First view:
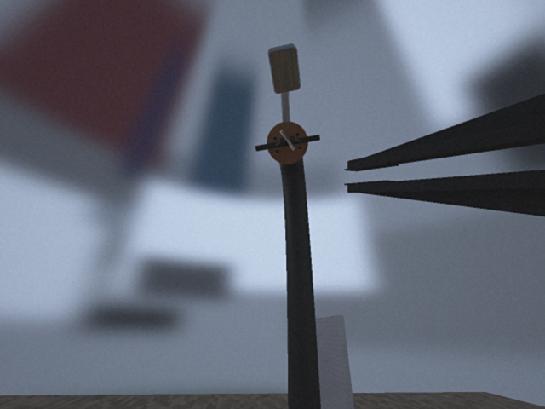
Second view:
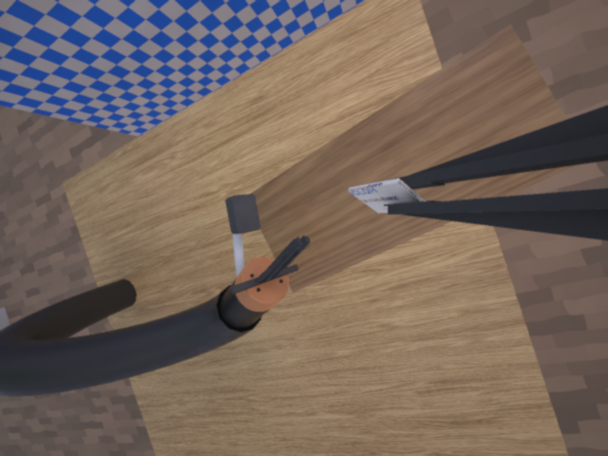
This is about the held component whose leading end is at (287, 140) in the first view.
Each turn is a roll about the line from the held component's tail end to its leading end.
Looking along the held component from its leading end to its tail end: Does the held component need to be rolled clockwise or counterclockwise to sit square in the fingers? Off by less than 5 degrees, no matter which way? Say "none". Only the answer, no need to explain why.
clockwise
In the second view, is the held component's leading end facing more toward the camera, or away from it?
away
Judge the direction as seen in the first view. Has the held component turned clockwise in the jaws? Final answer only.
no
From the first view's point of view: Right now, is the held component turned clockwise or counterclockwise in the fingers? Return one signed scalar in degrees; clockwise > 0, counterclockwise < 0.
-27
